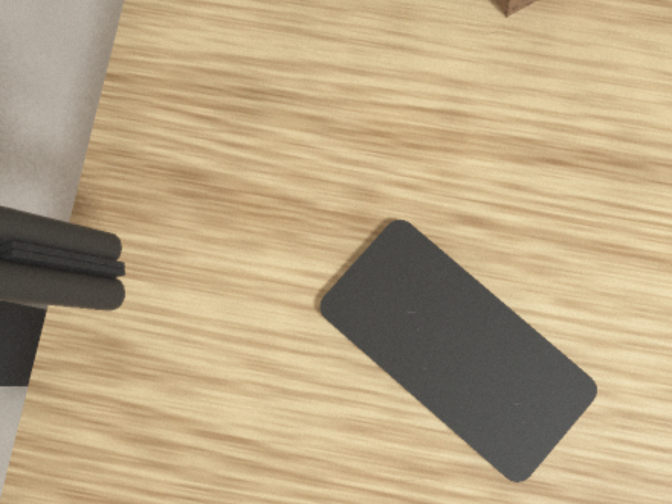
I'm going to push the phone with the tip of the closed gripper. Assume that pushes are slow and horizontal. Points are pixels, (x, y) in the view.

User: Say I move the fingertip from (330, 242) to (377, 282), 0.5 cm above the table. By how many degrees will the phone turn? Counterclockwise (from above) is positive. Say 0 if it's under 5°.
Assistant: 0
